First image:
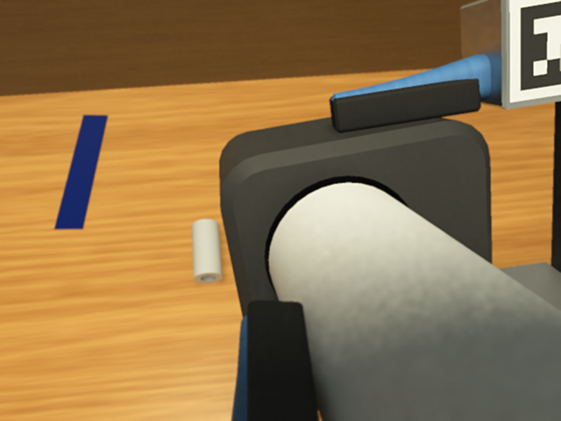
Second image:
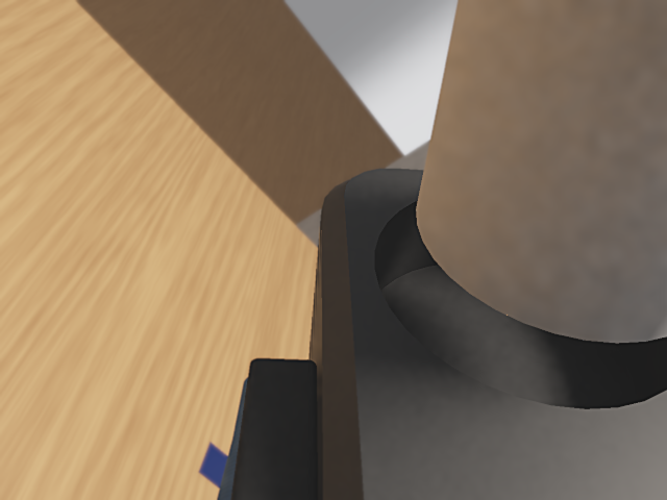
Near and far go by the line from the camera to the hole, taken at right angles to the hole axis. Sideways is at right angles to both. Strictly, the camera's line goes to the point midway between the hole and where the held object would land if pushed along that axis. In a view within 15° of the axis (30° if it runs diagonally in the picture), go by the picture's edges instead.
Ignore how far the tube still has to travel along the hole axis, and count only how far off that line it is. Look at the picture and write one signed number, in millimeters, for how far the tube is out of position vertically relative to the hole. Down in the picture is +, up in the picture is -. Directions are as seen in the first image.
-1.4 mm
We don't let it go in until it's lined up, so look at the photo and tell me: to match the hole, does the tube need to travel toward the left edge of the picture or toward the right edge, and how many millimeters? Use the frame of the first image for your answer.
Toward the right edge, 1.3 mm
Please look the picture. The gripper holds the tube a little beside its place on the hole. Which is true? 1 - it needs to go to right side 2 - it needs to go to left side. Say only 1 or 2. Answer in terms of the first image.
1
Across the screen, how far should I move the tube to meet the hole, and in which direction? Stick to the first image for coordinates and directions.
1.3 mm to the right
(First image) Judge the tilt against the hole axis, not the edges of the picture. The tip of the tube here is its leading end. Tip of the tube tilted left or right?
Left
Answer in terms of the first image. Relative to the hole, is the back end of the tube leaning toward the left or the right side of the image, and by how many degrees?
Toward the right side, 3 degrees
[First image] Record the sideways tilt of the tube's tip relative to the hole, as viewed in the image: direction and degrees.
Left, 3°
